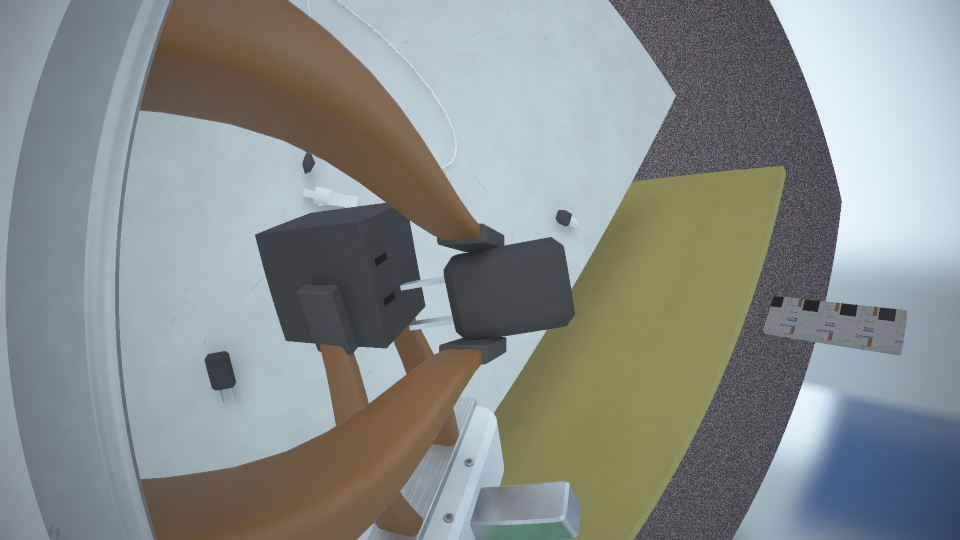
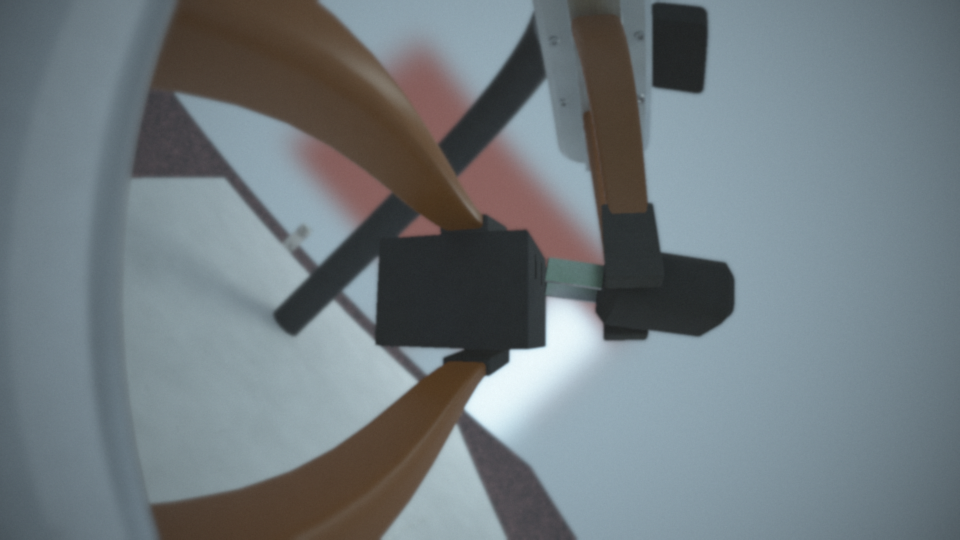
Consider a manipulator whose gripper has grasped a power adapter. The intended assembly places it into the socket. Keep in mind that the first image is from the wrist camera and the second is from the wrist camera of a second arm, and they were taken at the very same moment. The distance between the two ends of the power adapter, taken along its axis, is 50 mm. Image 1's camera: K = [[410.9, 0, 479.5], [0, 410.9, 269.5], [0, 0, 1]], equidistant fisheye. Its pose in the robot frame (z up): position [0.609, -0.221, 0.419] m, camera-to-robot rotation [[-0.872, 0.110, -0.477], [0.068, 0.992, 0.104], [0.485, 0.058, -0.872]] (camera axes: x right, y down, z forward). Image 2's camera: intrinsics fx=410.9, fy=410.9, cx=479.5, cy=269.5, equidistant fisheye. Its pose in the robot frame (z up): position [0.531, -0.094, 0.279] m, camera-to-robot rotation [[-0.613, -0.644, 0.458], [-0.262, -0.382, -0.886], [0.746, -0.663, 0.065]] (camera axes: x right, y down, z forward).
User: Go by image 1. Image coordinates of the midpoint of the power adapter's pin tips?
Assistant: (407, 306)
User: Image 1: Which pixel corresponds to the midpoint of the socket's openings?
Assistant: (385, 279)
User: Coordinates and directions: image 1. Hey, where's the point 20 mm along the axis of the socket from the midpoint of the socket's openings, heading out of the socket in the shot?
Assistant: (446, 277)
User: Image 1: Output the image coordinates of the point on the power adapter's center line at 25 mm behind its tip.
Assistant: (484, 293)
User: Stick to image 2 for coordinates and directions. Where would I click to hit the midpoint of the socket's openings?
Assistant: (538, 270)
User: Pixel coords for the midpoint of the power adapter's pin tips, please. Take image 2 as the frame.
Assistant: (545, 277)
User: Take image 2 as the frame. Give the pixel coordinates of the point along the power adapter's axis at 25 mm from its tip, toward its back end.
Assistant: (635, 290)
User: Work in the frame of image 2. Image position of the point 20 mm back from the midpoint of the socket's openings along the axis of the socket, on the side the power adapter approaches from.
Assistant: (605, 268)
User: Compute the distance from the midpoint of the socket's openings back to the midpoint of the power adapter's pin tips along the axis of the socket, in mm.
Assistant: 3.4
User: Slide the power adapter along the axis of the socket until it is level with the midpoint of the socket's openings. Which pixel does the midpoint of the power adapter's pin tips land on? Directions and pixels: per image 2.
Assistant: (533, 277)
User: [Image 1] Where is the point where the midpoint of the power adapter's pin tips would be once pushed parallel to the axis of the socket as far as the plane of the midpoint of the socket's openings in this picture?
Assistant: (397, 306)
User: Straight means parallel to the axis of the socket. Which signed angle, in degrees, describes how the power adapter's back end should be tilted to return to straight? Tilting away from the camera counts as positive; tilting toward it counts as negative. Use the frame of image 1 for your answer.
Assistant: -7°
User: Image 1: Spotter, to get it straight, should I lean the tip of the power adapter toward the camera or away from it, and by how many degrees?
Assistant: Away from the camera, 7°
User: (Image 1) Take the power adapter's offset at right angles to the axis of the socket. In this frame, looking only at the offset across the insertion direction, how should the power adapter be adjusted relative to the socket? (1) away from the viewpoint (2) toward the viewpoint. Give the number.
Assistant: 2
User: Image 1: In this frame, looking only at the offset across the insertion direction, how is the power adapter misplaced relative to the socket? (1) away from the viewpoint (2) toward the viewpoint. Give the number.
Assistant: 1
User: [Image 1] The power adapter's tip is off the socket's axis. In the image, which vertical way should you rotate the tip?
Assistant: Up
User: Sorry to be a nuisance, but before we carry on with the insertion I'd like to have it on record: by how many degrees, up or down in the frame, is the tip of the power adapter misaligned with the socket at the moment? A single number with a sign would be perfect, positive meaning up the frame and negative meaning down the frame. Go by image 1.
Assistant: -8°
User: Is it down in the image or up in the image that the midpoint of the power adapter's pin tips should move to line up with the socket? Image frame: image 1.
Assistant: up
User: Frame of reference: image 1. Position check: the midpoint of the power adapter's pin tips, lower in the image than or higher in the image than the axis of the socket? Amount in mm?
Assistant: 8.4 mm lower
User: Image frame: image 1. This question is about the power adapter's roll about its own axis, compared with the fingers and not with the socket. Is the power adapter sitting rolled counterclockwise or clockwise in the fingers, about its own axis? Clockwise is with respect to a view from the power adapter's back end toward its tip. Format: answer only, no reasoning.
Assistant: counterclockwise
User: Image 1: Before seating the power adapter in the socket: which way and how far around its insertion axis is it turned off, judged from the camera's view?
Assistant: clockwise 11°
